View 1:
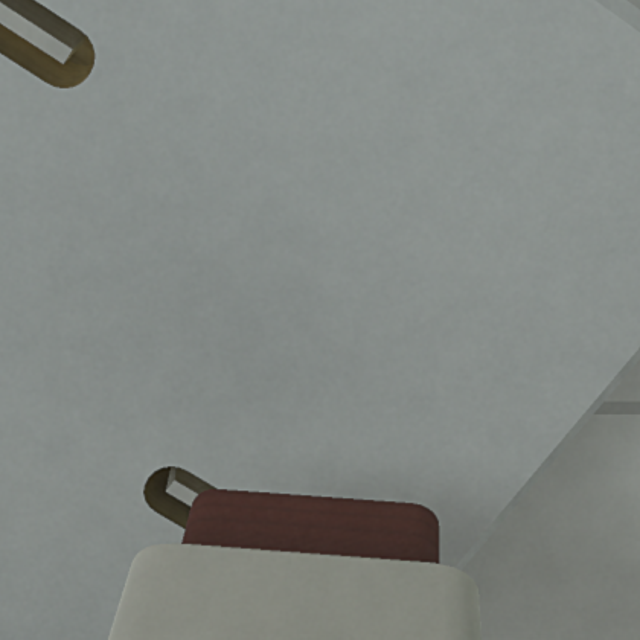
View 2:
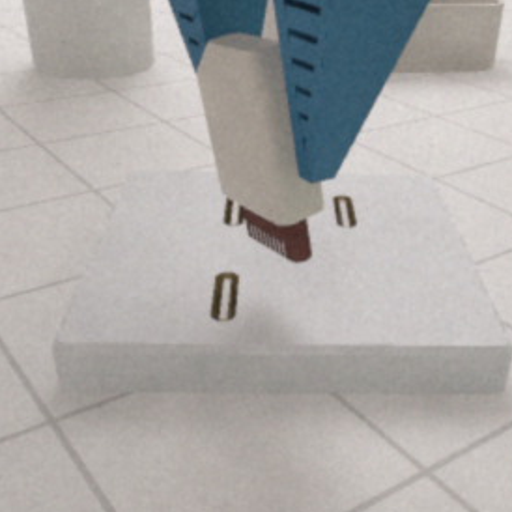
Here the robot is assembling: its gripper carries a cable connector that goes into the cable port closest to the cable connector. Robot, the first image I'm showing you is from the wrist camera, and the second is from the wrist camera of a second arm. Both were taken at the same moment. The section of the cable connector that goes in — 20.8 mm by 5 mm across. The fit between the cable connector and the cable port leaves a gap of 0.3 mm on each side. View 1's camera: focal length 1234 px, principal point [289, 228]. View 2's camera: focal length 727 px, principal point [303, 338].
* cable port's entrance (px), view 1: [242, 533]
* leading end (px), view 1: [314, 517]
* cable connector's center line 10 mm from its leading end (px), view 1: [303, 603]
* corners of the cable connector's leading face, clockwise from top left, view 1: [192, 485], [439, 502], [436, 549], [193, 531]
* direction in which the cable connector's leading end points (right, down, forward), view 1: [0.10, -0.45, 0.89]
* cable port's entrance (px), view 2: [225, 295]
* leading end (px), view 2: [279, 245]
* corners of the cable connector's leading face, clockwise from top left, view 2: [244, 234], [263, 226], [316, 256], [296, 265]
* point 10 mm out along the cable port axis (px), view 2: [223, 254]
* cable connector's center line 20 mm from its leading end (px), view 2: [263, 155]
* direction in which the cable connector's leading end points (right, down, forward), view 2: [0.14, 0.81, 0.57]
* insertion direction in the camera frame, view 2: [-0.03, 0.83, 0.56]
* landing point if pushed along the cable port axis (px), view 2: [278, 296]
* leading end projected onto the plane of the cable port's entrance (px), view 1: [313, 444]
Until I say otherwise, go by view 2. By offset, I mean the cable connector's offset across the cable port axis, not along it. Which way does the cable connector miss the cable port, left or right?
right
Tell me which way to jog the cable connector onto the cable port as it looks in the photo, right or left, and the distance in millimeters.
Left, 11.8 millimeters
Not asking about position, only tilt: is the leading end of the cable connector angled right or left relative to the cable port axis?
right
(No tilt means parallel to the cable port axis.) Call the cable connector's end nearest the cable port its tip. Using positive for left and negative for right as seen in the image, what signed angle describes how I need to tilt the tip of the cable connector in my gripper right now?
10°
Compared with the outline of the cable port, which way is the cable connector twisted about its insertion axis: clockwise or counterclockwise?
It's twisted counterclockwise.
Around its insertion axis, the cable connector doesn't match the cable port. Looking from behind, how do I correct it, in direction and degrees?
Clockwise by 33°
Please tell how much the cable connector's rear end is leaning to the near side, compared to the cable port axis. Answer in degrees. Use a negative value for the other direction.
0
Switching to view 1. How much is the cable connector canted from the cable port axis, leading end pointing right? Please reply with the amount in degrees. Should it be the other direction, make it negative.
+5
